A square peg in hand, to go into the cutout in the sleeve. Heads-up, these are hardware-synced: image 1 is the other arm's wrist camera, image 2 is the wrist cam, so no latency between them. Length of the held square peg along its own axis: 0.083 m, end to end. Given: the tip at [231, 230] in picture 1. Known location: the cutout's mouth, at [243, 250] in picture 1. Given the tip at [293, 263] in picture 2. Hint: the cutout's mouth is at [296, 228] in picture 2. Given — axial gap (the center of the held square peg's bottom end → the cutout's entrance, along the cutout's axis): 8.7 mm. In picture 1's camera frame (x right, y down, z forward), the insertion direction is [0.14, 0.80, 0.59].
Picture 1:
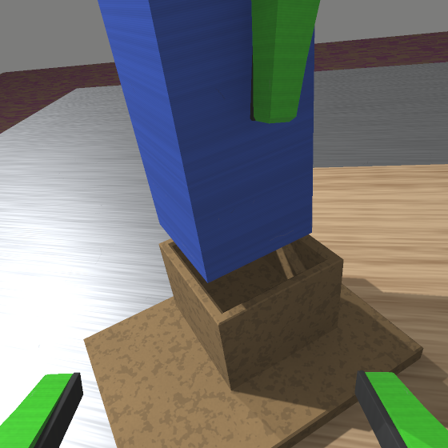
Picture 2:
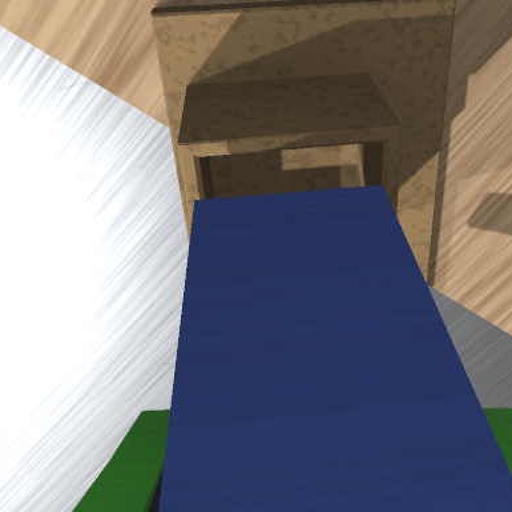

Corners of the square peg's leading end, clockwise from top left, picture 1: [164, 227], [246, 192], [306, 235], [210, 282]
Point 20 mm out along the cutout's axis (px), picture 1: [238, 201]
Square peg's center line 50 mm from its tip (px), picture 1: [208, 74]
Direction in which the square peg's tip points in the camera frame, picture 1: [0.15, 0.80, 0.58]
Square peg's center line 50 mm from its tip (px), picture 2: [325, 486]
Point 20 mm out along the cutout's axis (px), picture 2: [307, 286]
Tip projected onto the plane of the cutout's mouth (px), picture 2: [289, 240]
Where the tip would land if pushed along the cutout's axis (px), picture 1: [233, 250]
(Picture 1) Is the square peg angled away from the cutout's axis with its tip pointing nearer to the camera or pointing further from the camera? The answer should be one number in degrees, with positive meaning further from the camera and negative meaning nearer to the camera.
-1
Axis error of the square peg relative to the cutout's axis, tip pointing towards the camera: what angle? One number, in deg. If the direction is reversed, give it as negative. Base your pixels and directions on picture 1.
1
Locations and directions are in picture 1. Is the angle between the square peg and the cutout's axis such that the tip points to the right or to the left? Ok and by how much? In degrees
0°
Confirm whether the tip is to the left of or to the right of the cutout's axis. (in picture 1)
Left
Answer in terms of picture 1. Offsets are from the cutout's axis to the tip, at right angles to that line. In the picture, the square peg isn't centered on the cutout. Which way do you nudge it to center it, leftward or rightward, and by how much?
Rightward, 3.4 mm
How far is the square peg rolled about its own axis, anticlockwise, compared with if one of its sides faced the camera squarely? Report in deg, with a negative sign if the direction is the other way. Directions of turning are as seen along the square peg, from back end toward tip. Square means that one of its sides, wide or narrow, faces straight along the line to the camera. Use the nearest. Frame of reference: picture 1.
26
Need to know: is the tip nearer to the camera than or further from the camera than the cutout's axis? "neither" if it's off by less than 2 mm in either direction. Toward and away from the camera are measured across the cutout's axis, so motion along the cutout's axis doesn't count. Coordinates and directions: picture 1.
neither
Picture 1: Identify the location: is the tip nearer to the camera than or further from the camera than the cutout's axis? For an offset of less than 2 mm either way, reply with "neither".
neither
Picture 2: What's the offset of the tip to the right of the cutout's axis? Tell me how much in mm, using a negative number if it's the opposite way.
-2.1
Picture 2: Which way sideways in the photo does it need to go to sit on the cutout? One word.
right
